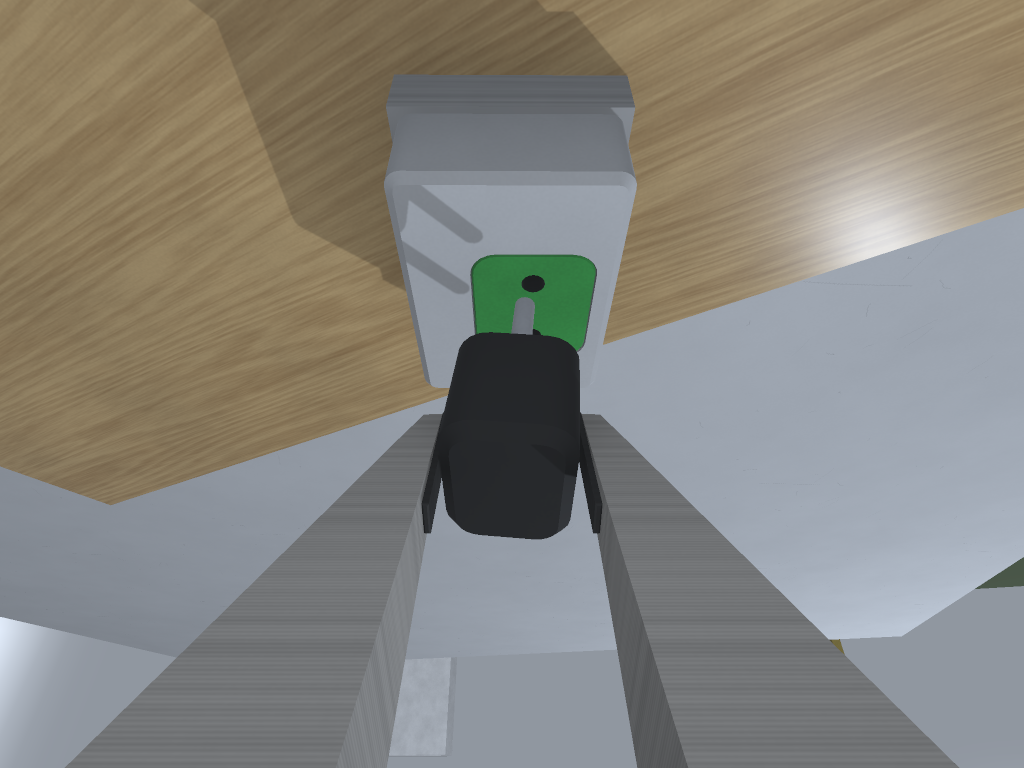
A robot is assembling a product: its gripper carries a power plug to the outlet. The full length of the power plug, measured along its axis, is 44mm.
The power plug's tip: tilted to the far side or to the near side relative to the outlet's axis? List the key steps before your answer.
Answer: Tip at (524, 337)
30 mm back along its center line: (513, 434)
If it were straight, that would be at (526, 450)
The difference has a component of 14.0 px to the near side
At about 2.49 px/mm, that's 14.0 / 2.49 = 5.6 mm
Its tail end leans asin(5.6 / 30) = 11° that way, so its tip points to the far side
Final answer: far side

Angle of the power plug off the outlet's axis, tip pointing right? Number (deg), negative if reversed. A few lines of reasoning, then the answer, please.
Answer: Tip at (524, 337)
30 mm back along its center line: (513, 434)
If it were straight, that would be at (526, 450)
The difference has a component of 11.8 px left
At about 5.04 px/mm, that's 11.8 / 5.04 = 2.3 mm
Its tail end leans asin(2.3 / 30) = 4° that way, so its tip points right
Final answer: 4

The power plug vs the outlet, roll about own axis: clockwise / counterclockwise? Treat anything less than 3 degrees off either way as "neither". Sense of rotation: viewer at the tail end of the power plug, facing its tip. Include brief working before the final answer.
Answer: Across its tip, its midline runs from (515, 336) to (533, 338)
Matched to the outlet, that would run from (515, 336) to (533, 338)
So it's rolled about 0°
Final answer: neither

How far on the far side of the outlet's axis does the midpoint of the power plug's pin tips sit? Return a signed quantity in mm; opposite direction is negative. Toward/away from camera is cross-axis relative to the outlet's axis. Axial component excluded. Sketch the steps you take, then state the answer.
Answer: Tip at (524, 337), outlet at (531, 311)
Gap along the axis ≈ 12.2 mm
Pushed straight in, it lands at (523, 299)
Its miss has a component of 11.8 px to the near side
Scale that way ≈ 2.79 px/mm
Offset = 11.8 / 2.79 = 4.2 mm
Final answer: -4.2

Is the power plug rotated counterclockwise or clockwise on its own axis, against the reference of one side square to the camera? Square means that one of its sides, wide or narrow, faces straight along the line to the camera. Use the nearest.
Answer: counterclockwise

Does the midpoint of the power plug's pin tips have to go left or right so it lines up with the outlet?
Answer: right

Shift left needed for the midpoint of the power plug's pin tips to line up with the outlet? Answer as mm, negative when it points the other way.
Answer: -2.0
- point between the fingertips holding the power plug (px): (512, 424)
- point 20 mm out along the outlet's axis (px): (533, 374)
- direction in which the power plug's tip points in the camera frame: [0.09, -0.69, 0.72]
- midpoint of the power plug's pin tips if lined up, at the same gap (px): (532, 348)
